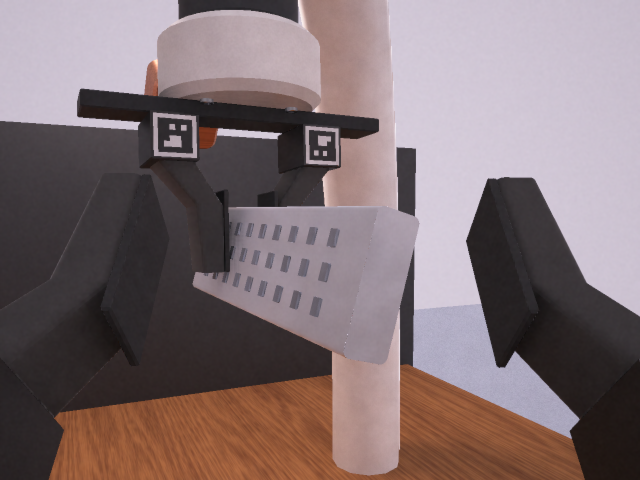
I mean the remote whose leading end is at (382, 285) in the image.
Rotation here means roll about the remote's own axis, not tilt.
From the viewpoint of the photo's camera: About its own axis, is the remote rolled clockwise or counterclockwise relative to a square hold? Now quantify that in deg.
15.8° clockwise

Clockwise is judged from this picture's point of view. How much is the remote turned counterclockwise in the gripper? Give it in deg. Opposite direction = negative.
-15.8

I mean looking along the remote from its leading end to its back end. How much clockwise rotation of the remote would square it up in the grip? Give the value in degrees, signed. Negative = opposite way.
-15.8
